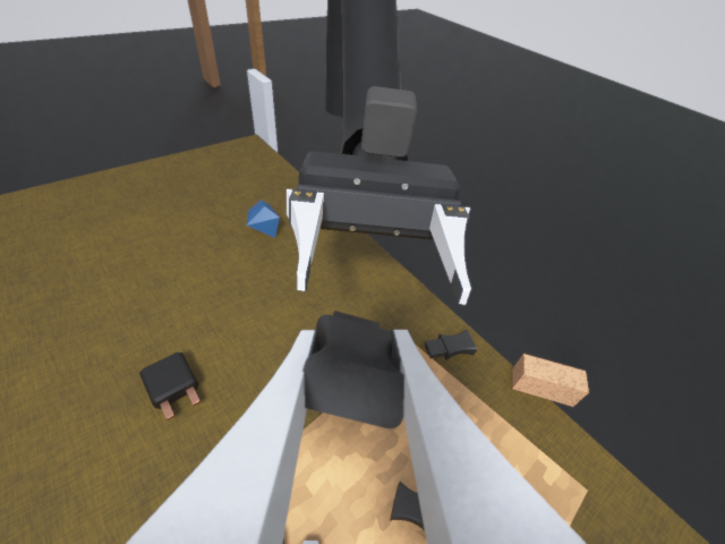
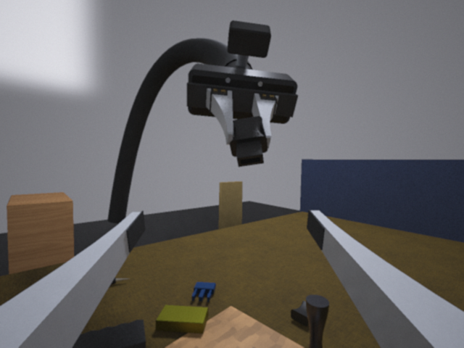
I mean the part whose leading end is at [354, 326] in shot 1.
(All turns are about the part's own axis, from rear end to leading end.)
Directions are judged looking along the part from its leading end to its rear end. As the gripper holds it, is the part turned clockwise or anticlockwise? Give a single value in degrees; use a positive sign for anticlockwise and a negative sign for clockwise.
16

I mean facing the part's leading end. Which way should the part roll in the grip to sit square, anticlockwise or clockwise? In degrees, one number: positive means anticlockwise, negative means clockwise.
-16
